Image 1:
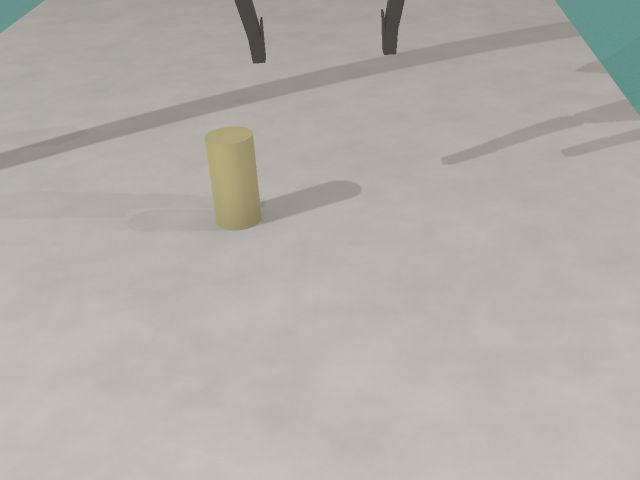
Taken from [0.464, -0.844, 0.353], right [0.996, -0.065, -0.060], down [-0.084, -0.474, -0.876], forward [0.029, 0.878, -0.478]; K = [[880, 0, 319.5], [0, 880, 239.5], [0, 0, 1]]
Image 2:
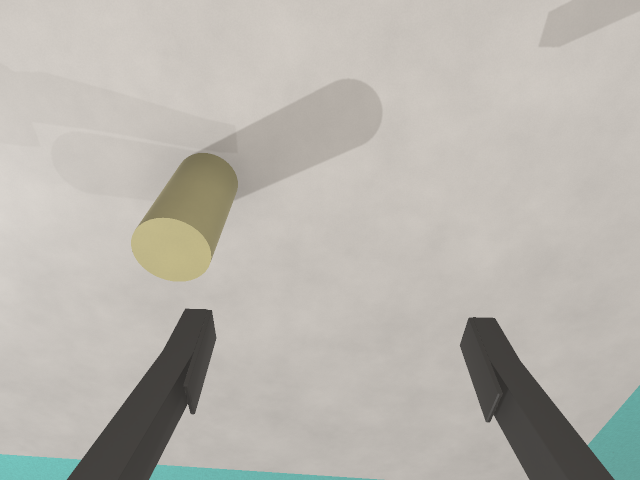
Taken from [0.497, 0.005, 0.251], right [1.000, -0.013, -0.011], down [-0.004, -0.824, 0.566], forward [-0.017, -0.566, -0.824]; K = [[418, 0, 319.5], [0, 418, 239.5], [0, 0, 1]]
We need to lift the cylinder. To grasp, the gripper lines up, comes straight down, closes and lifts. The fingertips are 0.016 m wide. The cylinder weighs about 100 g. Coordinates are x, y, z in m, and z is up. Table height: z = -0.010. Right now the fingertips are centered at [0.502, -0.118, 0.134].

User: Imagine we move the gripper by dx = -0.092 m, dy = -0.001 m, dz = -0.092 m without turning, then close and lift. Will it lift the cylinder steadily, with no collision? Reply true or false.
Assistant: true

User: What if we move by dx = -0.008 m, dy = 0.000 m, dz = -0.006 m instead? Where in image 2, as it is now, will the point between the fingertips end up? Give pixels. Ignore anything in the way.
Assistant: [319, 316]

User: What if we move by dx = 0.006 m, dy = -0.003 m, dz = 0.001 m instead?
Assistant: [353, 335]
